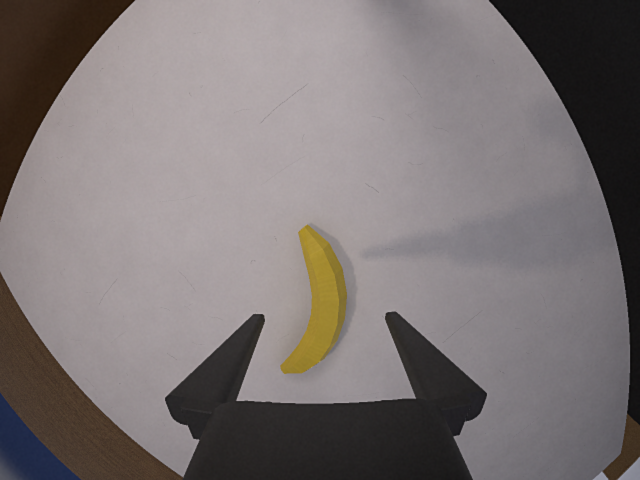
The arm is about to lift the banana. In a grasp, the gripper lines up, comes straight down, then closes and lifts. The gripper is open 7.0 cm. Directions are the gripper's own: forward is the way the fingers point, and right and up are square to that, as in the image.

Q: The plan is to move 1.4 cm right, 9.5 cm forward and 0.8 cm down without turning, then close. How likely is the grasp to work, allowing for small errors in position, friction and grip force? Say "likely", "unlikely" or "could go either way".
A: could go either way
